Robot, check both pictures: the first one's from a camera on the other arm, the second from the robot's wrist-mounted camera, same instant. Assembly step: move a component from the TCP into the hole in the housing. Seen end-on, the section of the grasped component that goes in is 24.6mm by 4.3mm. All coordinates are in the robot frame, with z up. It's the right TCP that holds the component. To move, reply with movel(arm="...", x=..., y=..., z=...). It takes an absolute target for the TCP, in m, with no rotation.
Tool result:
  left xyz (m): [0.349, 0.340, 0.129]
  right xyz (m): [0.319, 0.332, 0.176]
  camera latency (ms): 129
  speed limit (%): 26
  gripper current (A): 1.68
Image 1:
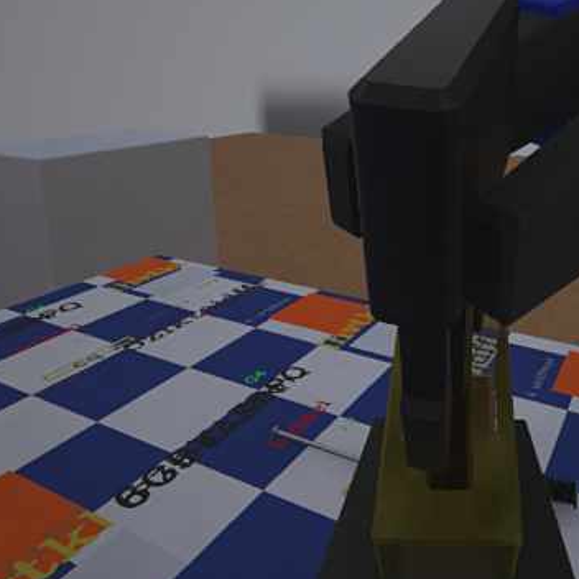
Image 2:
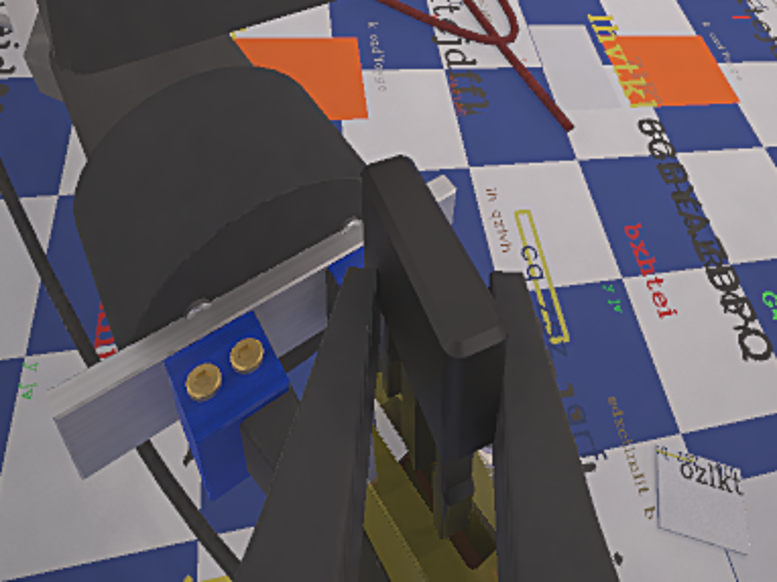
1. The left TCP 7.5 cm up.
movel(arm="left", x=0.349, y=0.340, z=0.204)
